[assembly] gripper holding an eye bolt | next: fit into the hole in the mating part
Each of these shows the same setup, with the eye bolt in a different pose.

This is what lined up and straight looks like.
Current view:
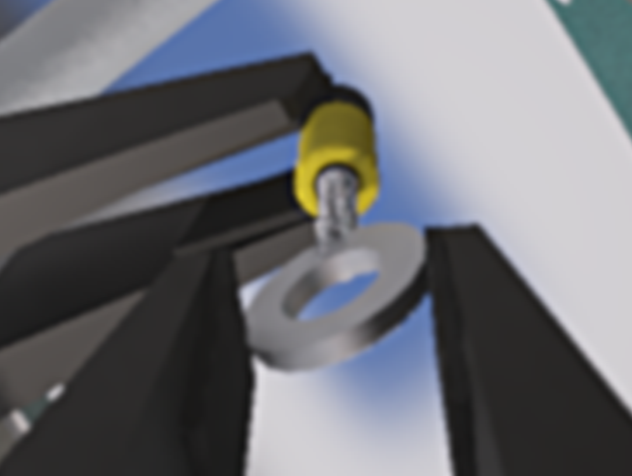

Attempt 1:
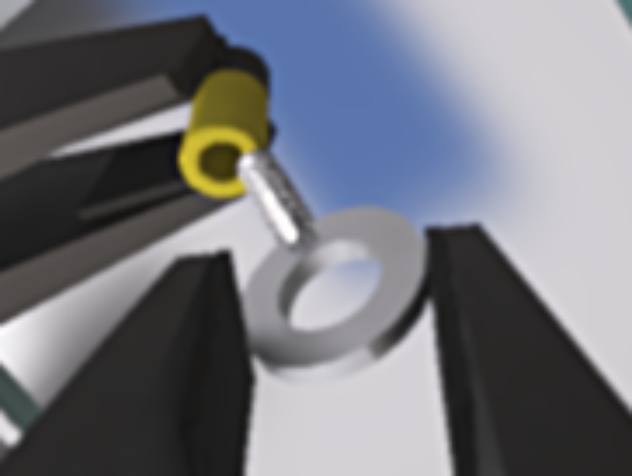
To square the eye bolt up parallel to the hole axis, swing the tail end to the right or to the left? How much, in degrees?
19° left

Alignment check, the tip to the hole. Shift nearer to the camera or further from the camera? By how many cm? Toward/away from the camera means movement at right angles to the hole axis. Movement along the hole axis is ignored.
0.16 cm further
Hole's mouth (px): (222, 162)
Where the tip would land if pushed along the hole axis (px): (258, 155)

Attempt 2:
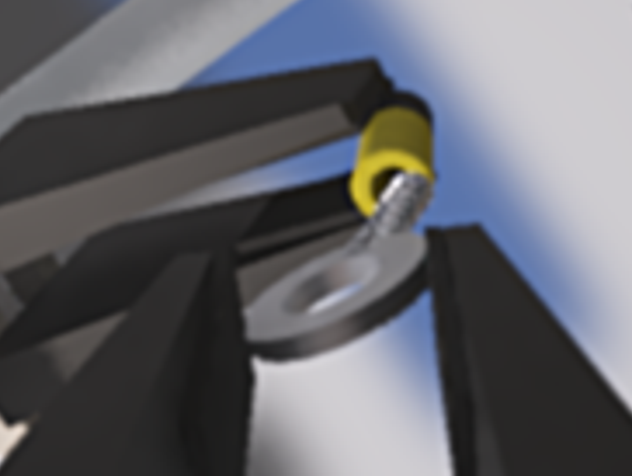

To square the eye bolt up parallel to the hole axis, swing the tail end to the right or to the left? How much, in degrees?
15° right

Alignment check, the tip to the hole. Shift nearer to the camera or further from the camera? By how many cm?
0.27 cm further
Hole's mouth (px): (392, 188)
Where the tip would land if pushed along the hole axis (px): (416, 170)

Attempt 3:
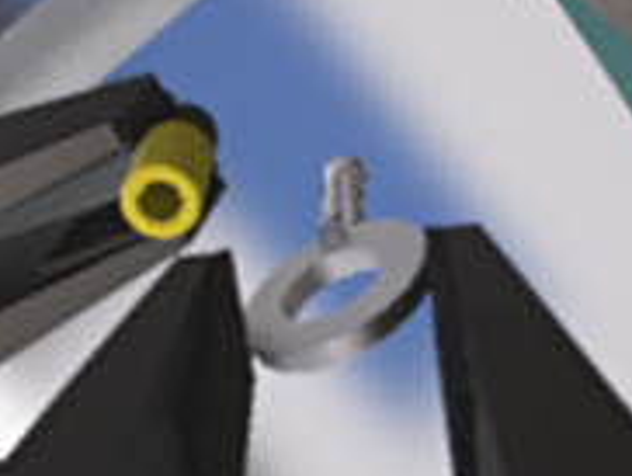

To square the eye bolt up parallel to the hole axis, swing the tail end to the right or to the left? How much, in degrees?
2° right

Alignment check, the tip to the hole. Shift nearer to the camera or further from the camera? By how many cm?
0.97 cm further
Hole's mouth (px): (160, 202)
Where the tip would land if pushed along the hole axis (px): (346, 164)

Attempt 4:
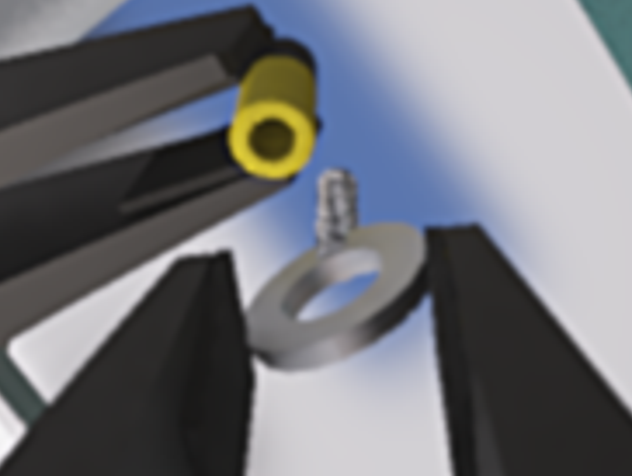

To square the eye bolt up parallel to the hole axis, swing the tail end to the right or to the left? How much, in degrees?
0°

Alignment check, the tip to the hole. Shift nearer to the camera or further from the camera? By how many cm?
0.53 cm nearer
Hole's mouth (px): (273, 140)
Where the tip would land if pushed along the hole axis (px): (337, 181)

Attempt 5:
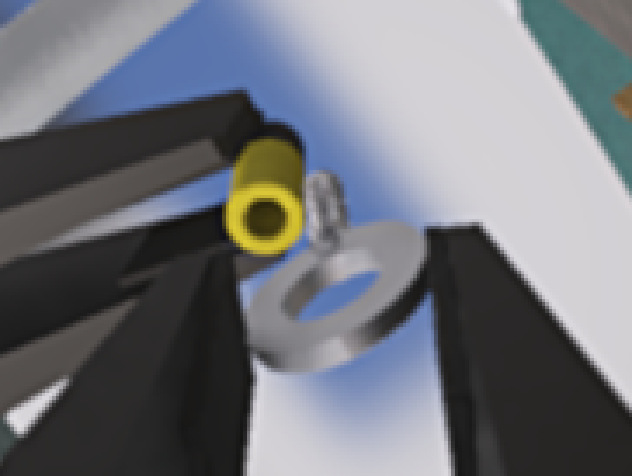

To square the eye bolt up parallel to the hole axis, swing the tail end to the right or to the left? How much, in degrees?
2° left

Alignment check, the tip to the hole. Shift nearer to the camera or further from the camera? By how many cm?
0.70 cm further
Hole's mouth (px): (266, 219)
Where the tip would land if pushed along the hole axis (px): (322, 170)

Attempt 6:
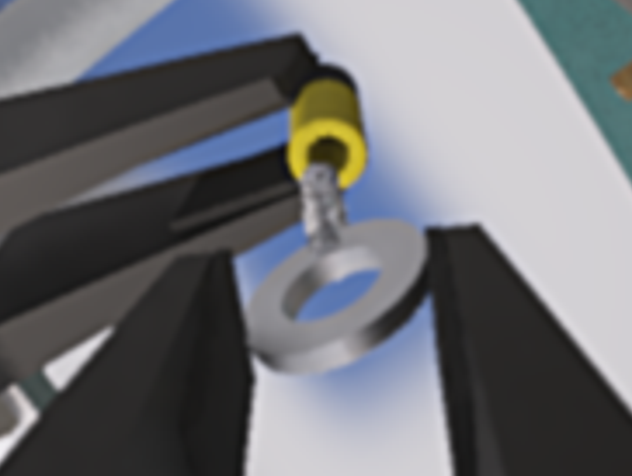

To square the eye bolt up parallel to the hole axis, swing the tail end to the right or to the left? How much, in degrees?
3° left

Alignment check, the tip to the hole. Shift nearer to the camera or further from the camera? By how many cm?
0.10 cm further
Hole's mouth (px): (329, 156)
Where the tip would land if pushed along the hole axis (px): (318, 149)

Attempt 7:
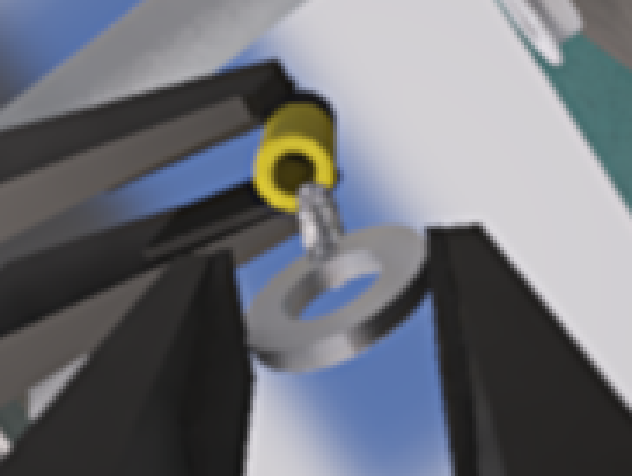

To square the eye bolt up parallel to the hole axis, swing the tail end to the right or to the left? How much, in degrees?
6° left

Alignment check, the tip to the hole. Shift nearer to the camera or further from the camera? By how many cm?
0.14 cm nearer
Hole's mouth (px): (294, 173)
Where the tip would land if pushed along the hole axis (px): (317, 186)
